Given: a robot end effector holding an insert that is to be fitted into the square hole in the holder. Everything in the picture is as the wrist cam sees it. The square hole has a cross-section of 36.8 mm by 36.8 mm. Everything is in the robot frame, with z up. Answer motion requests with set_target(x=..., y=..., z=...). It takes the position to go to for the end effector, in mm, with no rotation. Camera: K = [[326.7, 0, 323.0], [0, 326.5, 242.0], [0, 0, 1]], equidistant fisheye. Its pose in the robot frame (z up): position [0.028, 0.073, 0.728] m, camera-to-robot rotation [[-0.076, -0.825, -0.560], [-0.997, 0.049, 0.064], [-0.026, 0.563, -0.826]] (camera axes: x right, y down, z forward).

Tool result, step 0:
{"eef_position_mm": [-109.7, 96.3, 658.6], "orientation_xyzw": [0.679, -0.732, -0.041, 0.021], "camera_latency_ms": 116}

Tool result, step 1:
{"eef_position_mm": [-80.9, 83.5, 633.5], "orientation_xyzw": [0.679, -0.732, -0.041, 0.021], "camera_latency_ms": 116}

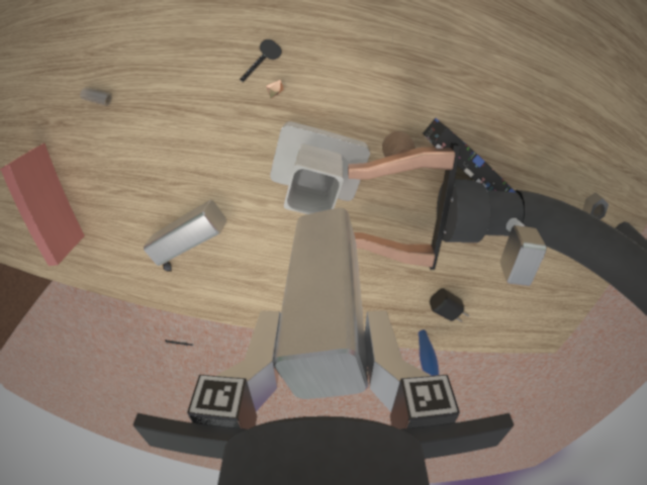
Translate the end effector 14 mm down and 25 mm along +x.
set_target(x=-55.9, y=83.5, z=619.5)
